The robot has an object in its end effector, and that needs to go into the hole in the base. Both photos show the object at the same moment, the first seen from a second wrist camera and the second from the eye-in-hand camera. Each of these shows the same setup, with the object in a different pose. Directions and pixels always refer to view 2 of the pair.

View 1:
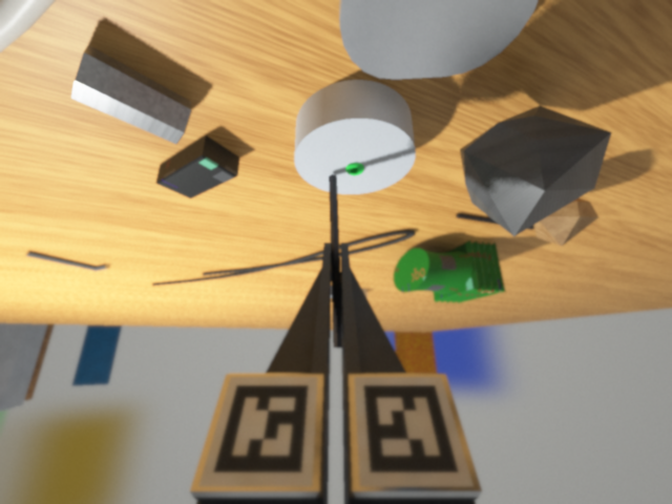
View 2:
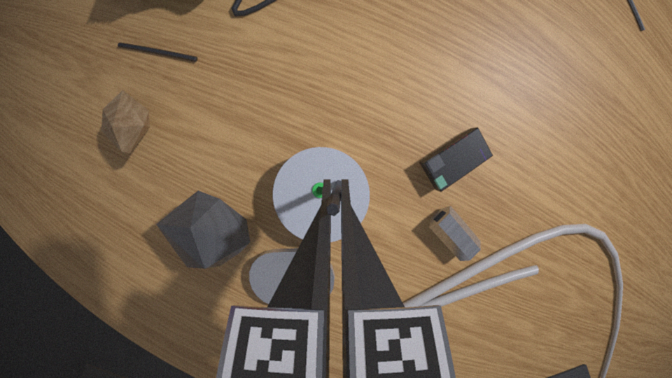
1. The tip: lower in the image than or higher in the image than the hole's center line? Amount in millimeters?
3.2 mm higher

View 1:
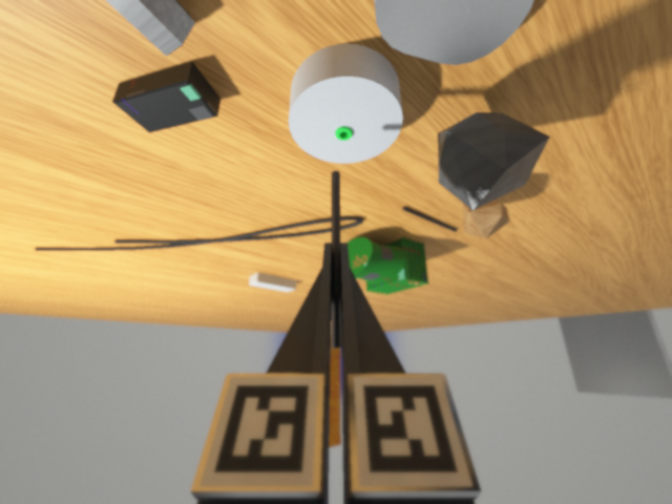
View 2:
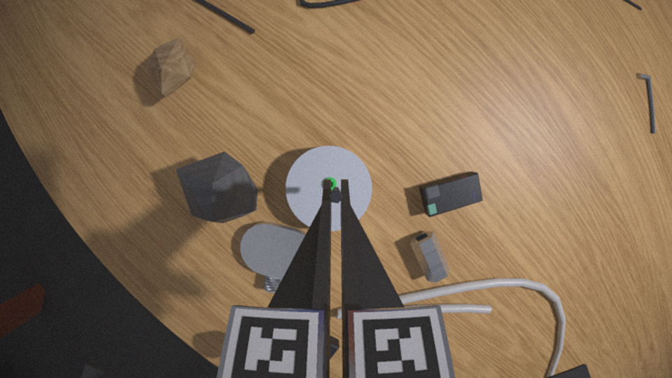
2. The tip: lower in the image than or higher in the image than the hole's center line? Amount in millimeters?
0.3 mm lower

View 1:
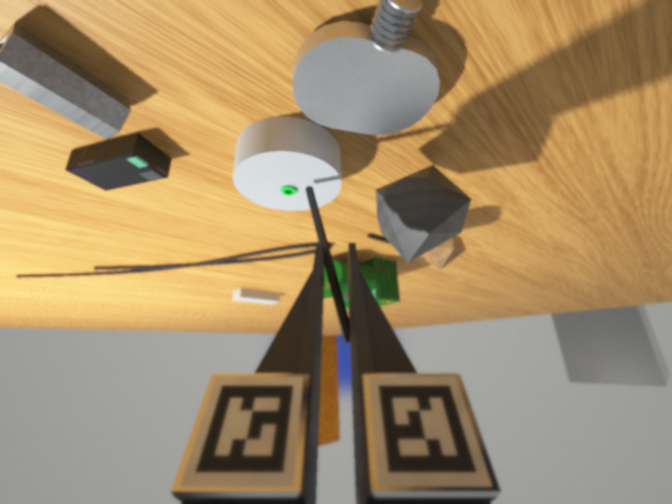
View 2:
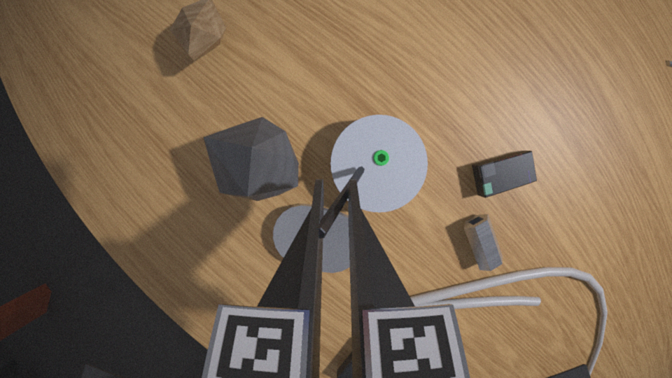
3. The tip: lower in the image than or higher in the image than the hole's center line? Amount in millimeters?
5.1 mm lower

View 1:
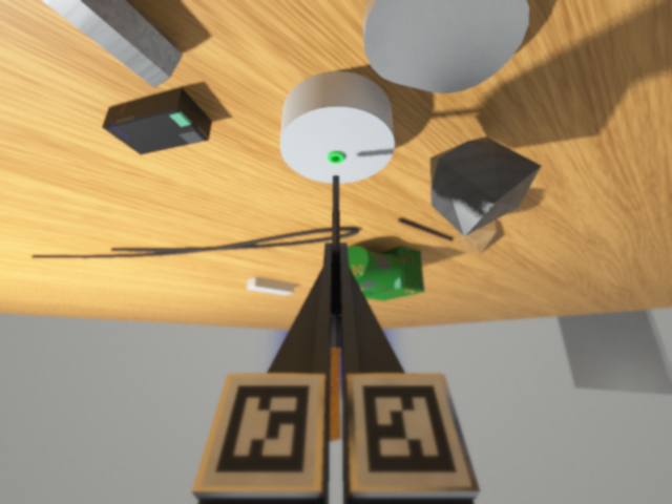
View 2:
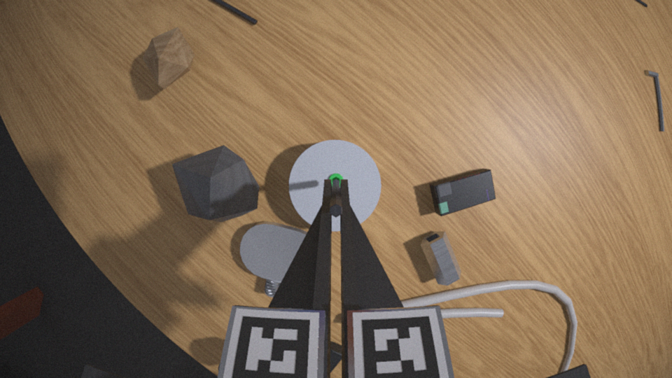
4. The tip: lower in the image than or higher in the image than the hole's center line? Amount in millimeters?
0.0 mm

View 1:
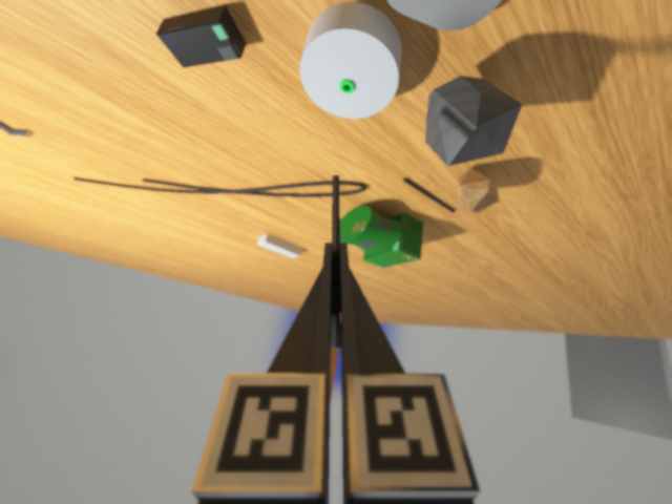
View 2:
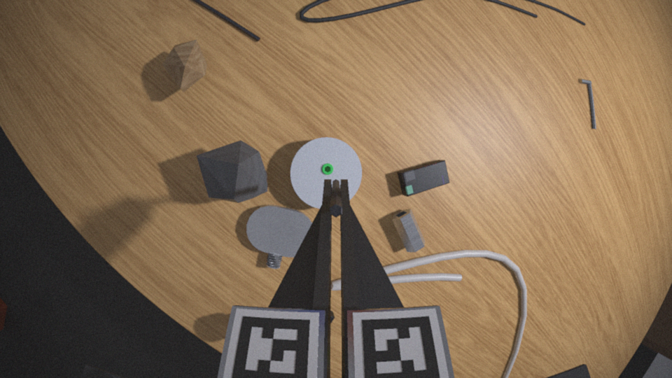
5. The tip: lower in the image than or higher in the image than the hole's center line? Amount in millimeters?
3.6 mm lower
